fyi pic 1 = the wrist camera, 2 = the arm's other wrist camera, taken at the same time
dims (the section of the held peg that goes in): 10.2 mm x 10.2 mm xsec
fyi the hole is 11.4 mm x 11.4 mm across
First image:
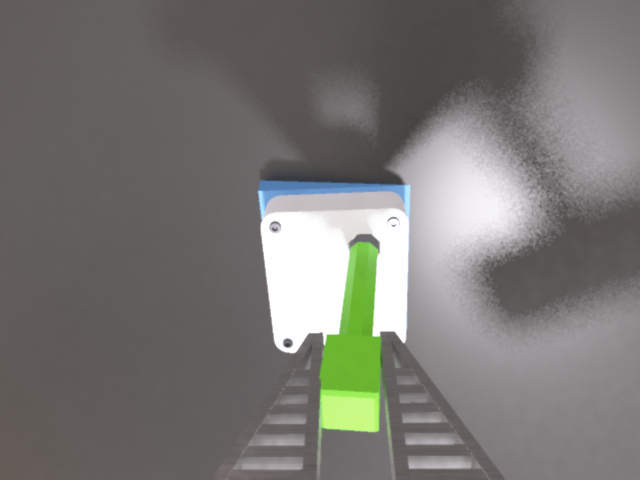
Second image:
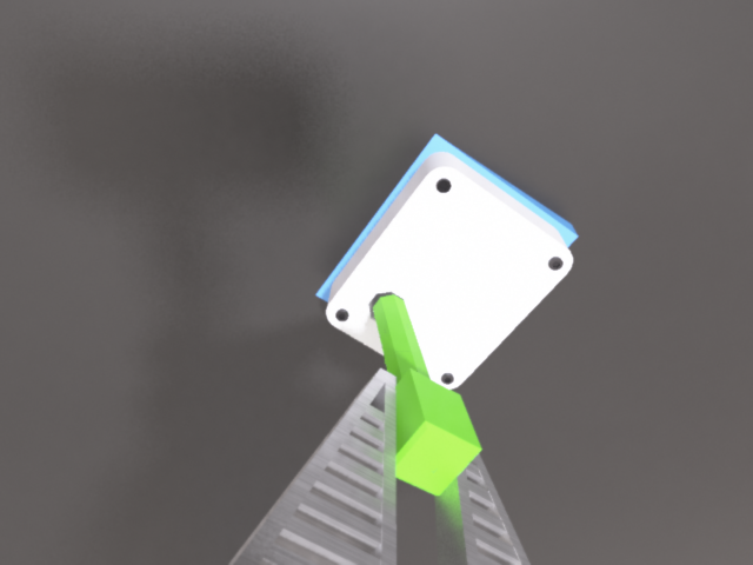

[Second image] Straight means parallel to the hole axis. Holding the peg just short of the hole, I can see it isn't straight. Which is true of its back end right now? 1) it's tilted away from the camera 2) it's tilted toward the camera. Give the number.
2
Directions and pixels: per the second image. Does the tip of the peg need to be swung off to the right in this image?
Yes.
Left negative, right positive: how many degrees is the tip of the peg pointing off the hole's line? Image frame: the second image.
-8°
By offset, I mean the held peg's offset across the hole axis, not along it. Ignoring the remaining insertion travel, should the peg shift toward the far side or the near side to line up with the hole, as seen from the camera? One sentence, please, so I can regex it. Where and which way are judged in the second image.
It should shift toward the far side.
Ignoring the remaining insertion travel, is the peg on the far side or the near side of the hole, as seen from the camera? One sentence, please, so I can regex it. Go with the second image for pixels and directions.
It is on the near side.
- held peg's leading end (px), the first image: (363, 253)
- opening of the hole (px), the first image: (364, 248)
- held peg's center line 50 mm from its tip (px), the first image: (354, 355)
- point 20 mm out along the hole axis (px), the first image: (367, 277)
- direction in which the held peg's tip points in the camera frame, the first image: [0.13, -0.57, 0.81]
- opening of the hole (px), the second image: (386, 308)
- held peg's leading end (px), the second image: (389, 310)
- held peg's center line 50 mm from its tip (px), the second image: (417, 406)
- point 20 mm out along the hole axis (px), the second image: (385, 343)
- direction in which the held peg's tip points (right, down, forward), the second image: [-0.11, -0.43, 0.90]
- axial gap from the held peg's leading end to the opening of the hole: 2.0 mm
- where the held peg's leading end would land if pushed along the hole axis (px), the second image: (389, 306)
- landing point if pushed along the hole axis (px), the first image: (363, 250)
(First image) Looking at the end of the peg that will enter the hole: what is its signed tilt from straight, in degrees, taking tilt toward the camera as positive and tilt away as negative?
7°
